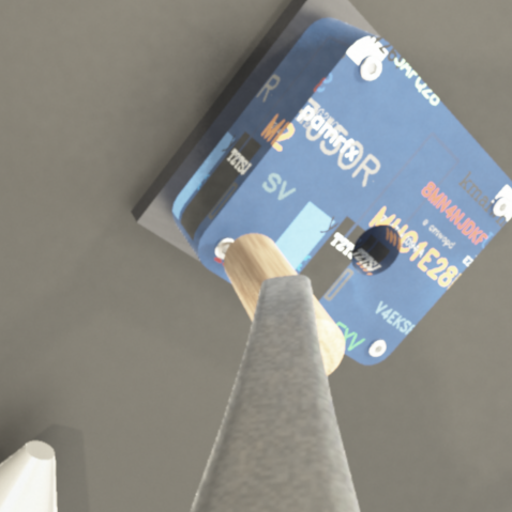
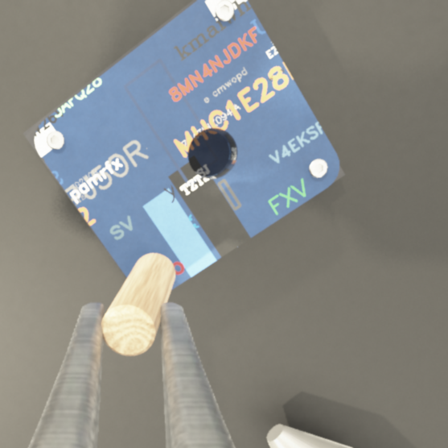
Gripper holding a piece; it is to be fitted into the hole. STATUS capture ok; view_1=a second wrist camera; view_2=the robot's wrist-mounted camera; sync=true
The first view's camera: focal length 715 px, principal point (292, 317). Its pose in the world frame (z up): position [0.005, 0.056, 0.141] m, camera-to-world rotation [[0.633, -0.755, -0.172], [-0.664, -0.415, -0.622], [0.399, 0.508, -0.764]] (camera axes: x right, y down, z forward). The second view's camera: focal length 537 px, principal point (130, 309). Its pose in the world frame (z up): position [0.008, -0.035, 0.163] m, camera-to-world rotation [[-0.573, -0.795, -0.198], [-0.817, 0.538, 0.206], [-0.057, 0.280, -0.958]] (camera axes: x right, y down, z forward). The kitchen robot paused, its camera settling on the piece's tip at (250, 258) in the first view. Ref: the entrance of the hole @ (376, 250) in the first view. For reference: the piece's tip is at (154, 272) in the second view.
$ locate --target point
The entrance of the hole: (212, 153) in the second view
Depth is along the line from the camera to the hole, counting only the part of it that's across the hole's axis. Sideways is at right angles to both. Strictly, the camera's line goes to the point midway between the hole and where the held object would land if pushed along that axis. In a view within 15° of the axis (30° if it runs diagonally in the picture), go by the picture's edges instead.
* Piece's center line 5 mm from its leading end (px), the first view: (257, 269)
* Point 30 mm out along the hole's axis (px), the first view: (456, 321)
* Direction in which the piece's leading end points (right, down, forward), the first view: [-0.28, -0.44, 0.85]
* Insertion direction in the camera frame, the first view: [-0.40, -0.51, 0.76]
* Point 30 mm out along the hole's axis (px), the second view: (226, 154)
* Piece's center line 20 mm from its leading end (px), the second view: (141, 300)
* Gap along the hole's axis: 6.3 mm
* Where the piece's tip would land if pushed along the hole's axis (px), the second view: (155, 267)
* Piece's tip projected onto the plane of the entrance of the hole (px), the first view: (239, 244)
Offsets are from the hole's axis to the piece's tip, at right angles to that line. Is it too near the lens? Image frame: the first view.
Yes
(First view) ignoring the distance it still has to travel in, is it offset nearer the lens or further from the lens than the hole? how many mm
nearer the lens, 25.5 mm
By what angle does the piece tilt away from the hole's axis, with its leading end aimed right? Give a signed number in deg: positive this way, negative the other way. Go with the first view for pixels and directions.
1
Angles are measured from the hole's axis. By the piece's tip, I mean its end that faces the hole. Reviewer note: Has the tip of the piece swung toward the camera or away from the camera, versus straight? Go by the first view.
The tip has swung 9° away from the camera.
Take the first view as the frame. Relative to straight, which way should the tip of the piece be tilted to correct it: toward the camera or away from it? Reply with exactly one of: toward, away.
toward
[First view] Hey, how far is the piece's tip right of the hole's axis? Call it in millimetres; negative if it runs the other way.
-19.2
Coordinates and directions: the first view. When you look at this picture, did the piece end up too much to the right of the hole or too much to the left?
left
